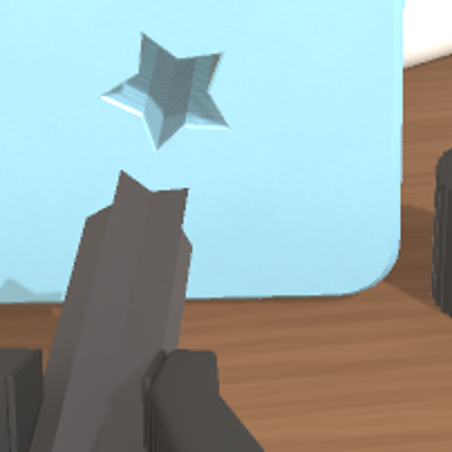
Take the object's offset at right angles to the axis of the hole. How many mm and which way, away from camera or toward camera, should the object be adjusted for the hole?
6.4 mm toward the camera.

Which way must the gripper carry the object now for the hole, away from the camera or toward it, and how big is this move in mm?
Toward the camera, 6.4 mm.

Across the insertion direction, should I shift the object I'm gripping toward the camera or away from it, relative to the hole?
I should shift it toward the camera.
